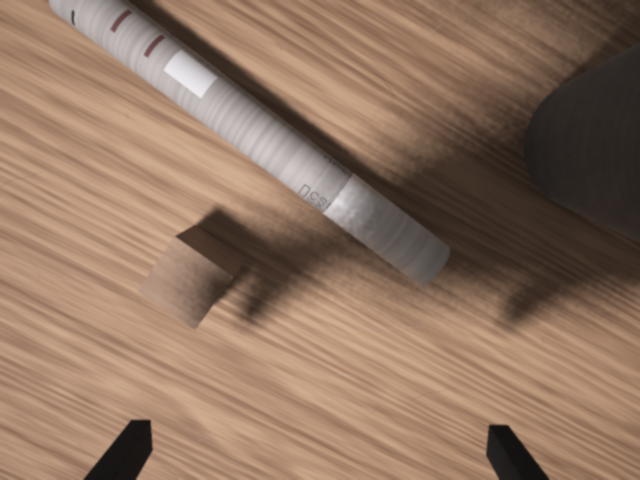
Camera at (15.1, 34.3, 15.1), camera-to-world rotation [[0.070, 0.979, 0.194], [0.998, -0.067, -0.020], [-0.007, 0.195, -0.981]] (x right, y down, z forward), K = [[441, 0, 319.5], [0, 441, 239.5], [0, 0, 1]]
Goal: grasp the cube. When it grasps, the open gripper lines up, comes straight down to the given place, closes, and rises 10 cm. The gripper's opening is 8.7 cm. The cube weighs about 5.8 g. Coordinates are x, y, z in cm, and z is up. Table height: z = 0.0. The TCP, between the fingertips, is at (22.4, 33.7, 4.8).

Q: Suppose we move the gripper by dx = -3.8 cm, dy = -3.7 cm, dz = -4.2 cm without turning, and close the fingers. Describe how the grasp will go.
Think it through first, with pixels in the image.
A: Open fingertips: (75, 263) and (331, 266)
Their height above the table: 0.6 cm
Way in: clear.
The fingers overlap it by 1.5 cm from their tips.
Width at the pads: 2.8 cm
Once gripped, the pads press on it about 10° from head-on.
Weight: about 5.8 g
Center of mass: (195, 274), 0.2 cm horizontally from the middle of where it's gripped
The pads can hold that.
Answer: It's held firmly, and lifts cleanly.

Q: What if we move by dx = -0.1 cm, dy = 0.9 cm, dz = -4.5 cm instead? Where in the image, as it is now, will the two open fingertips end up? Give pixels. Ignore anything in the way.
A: (225, 350) and (467, 354)

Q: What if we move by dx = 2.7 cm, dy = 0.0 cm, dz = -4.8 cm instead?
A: (211, 419) and (441, 423)

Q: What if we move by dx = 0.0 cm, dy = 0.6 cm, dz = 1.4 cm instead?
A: (156, 471) and (537, 477)
